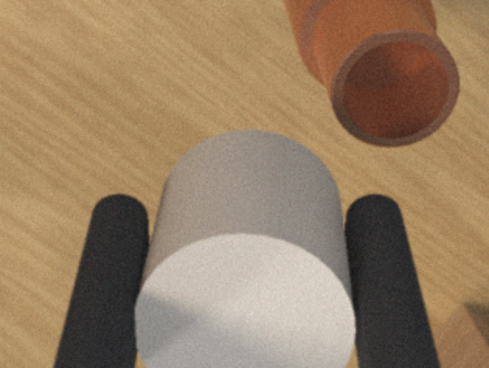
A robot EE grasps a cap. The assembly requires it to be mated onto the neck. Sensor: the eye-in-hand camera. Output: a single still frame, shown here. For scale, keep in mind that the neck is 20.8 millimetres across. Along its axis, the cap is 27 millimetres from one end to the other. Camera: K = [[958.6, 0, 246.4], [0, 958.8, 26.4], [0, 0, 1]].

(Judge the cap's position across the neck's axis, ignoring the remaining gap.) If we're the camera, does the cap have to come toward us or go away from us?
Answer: toward us
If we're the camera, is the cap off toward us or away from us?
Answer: away from us
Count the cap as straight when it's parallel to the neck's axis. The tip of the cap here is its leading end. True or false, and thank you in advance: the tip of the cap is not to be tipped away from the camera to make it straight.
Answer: True
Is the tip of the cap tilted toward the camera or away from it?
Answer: away
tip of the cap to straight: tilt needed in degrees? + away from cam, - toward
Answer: -3.1°
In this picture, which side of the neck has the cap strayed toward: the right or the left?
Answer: It has strayed toward the left.
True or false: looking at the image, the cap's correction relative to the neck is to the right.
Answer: True
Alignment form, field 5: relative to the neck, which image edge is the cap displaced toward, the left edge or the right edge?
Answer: Left edge
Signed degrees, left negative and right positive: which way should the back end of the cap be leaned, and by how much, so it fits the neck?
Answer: +5.1°
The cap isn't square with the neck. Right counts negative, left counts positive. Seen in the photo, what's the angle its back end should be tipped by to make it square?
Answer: -5.1°
